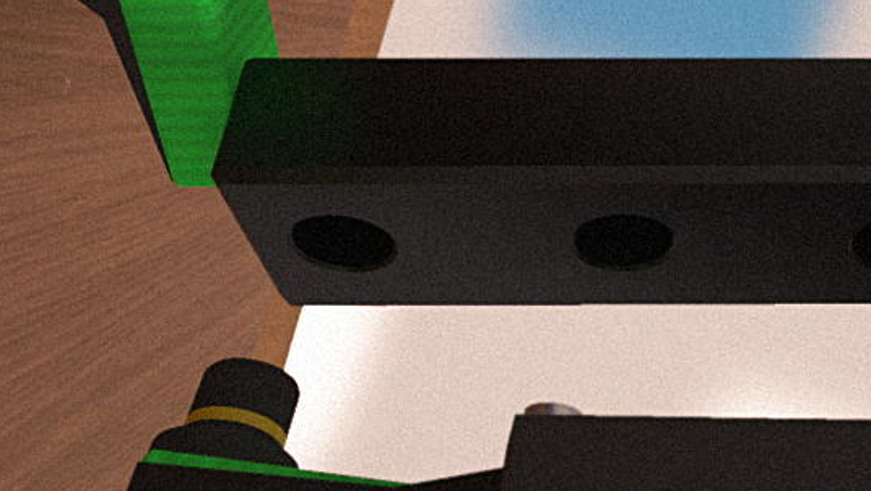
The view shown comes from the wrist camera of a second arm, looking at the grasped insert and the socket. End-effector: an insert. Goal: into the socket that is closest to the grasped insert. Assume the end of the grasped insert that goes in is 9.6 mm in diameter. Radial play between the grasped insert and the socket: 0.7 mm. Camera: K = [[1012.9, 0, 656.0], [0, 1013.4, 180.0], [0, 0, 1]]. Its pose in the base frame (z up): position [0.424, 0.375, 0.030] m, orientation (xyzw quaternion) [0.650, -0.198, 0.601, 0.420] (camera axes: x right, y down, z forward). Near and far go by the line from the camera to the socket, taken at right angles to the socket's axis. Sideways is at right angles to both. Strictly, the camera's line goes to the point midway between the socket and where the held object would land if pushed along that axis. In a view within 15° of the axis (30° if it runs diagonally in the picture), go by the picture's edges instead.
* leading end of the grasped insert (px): (253, 382)
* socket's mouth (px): (342, 245)
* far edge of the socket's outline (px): (336, 269)
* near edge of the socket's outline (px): (349, 219)
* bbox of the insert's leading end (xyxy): [207, 357, 299, 404]
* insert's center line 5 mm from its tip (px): (238, 426)
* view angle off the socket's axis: 59 degrees
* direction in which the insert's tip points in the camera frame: [0.04, -0.74, 0.67]
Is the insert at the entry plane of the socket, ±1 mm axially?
no
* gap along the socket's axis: 15.4 mm
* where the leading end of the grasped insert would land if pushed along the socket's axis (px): (284, 253)
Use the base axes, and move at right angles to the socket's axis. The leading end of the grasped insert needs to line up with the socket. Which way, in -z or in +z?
+z
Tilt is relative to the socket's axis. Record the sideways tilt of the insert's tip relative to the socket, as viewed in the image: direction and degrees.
Right, 5°
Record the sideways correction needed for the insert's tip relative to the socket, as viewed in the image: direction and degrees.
Left, 5°
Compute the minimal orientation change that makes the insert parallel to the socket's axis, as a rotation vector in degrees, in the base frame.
[1, 4, 6]
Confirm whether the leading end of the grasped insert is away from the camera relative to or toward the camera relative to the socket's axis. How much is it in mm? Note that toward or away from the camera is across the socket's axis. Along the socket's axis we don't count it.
away, 3.9 mm
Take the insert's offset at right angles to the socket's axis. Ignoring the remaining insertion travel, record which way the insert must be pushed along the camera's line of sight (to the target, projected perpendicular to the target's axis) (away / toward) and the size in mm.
Toward, 3.9 mm
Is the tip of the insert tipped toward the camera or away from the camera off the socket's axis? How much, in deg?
away, 5 degrees
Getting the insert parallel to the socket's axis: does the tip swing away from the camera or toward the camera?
toward
